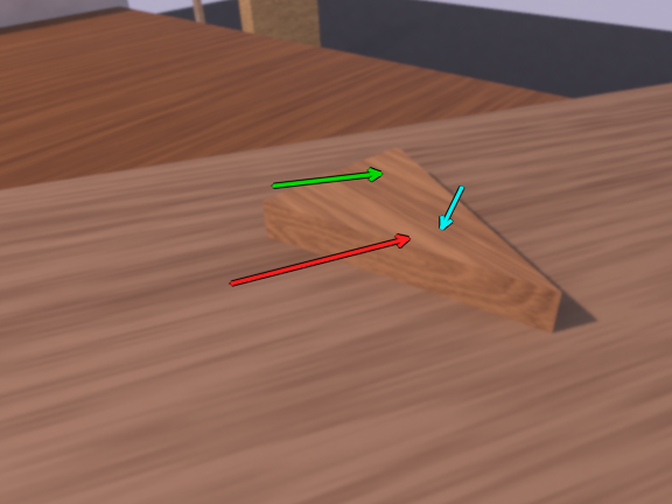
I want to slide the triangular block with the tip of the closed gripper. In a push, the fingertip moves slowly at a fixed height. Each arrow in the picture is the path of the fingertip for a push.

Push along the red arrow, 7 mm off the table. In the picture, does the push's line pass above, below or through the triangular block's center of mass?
Below it

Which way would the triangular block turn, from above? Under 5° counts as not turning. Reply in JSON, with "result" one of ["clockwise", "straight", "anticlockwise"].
{"result": "anticlockwise"}
